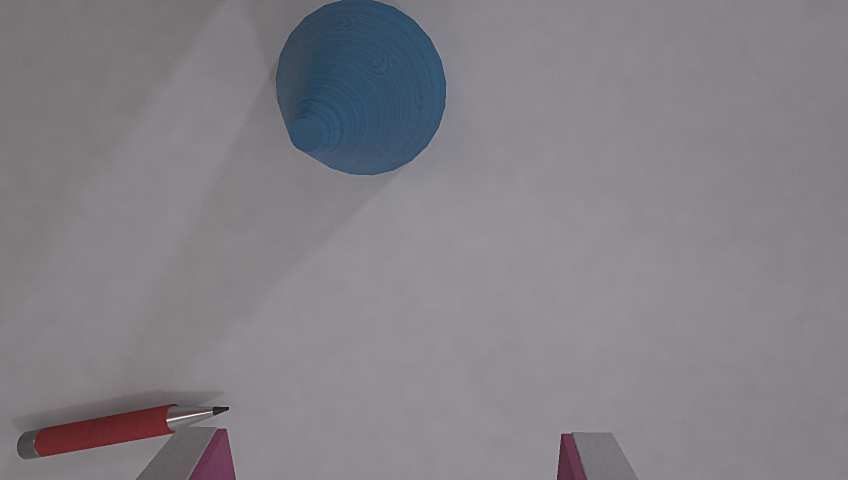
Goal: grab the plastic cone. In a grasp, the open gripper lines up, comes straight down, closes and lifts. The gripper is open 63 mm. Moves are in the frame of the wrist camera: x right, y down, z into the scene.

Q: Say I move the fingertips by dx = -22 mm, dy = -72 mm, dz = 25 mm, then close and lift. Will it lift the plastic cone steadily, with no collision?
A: Yes.

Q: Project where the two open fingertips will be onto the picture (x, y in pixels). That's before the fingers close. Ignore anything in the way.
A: [177, 122] and [437, 119]

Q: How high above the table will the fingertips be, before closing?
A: 77 mm
